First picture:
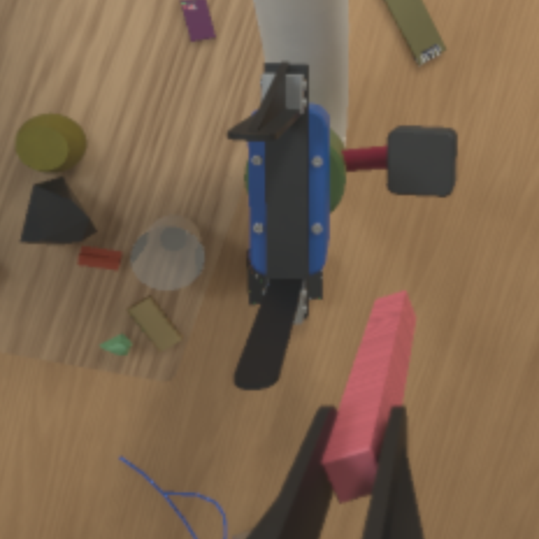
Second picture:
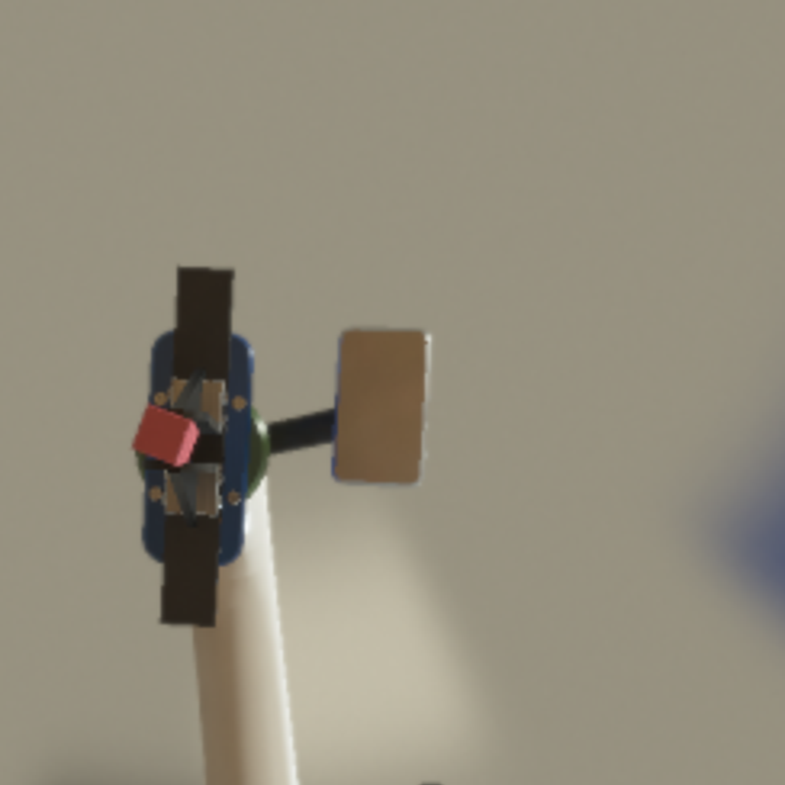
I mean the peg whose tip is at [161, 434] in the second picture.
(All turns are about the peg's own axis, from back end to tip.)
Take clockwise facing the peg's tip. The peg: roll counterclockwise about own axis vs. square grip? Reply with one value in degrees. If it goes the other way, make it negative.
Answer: -17.9
